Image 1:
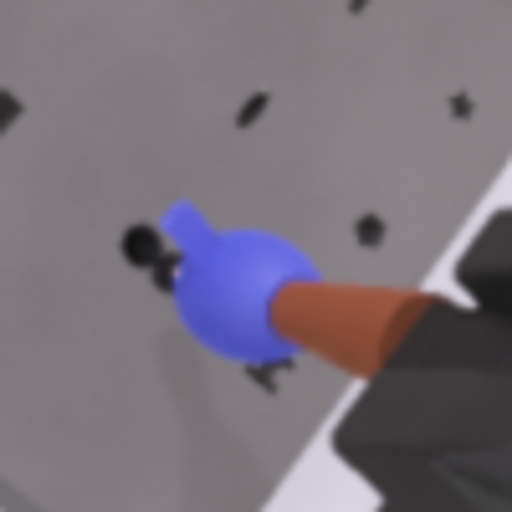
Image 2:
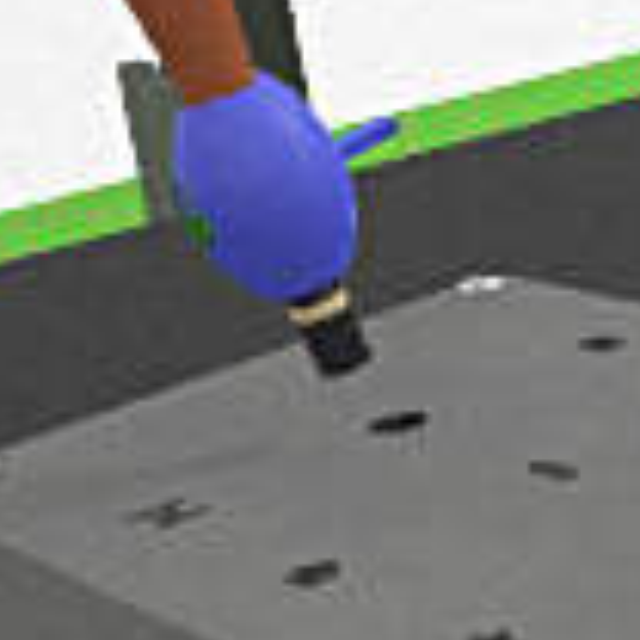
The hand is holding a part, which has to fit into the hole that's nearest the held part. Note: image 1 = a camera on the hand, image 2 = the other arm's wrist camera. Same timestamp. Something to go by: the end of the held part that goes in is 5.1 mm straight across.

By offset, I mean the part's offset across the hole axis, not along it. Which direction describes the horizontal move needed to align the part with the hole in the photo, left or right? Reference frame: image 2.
Right

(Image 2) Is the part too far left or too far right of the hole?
left

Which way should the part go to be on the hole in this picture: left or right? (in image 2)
right

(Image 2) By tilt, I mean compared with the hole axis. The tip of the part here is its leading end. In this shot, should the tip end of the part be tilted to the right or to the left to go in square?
It should be tilted to the left.

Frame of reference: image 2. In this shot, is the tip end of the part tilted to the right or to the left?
It's tilted to the right.

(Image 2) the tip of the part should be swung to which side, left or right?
left
